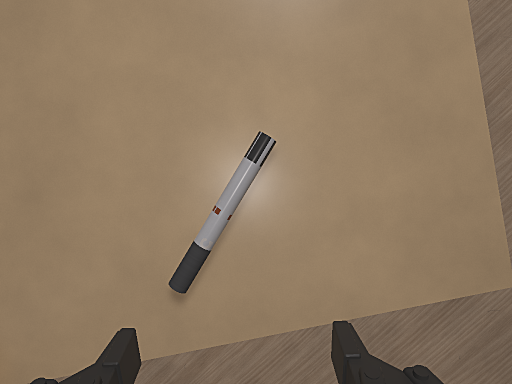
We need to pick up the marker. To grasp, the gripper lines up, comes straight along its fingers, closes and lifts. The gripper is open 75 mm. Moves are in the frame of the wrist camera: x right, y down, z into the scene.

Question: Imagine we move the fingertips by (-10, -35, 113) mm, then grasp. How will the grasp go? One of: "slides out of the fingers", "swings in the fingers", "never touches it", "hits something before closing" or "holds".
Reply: never touches it

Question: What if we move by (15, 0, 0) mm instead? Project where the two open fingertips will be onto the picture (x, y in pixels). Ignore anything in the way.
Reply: (178, 346) and (371, 339)

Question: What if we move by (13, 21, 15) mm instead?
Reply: (181, 379) and (354, 373)

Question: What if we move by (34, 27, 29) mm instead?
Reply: (231, 374) and (389, 369)
